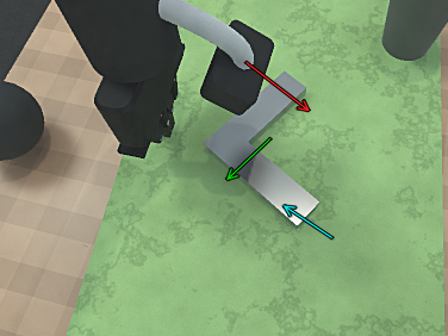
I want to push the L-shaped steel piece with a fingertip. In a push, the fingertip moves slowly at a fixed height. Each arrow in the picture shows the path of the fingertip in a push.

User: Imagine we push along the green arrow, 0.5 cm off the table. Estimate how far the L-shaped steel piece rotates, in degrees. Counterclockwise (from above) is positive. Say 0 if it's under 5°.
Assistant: 0
